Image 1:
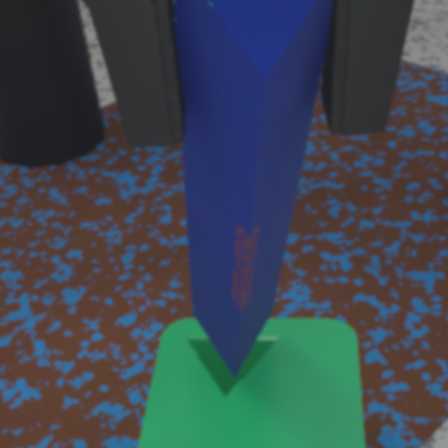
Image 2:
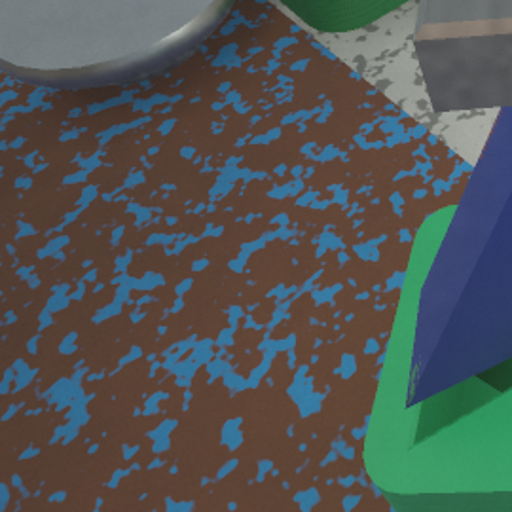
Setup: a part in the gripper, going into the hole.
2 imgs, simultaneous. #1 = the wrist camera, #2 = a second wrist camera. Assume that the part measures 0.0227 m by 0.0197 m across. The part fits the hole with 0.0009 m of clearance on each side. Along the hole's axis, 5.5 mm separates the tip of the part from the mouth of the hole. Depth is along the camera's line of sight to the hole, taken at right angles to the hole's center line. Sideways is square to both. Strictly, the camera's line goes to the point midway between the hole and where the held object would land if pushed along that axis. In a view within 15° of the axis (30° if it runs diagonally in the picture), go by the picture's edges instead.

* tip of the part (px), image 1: (233, 334)
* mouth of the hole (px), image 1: (229, 355)
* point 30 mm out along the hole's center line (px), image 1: (221, 266)
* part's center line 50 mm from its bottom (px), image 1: (241, 232)
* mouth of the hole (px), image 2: (466, 367)
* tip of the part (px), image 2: (448, 349)
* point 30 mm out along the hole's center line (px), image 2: (437, 291)
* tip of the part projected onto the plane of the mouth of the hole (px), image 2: (453, 361)
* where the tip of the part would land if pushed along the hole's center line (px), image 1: (234, 349)
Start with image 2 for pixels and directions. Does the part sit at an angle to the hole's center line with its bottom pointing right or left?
left
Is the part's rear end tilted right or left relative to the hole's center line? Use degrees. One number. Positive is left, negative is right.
-24
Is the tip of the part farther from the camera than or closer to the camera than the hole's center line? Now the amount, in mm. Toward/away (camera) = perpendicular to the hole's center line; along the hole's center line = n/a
farther, 2 mm
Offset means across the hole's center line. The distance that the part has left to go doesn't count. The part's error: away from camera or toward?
Away from the camera.
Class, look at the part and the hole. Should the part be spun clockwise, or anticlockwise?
clockwise
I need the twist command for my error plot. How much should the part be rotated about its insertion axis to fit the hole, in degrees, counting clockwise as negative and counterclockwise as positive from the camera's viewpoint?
-6°
